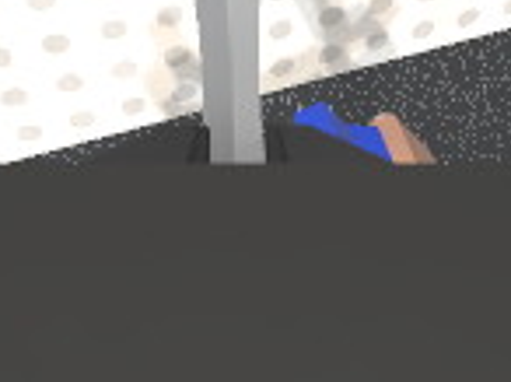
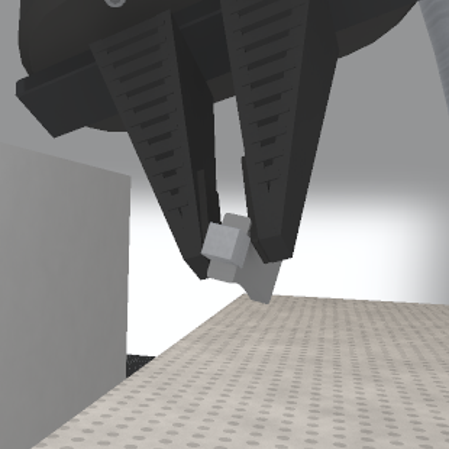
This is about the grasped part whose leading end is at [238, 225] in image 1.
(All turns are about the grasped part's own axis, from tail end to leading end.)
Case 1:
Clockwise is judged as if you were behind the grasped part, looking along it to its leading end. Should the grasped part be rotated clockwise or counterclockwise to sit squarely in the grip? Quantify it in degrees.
clockwise, 27 degrees

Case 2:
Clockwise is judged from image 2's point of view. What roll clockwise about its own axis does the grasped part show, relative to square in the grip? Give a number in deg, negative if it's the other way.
27

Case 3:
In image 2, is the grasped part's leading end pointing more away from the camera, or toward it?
toward
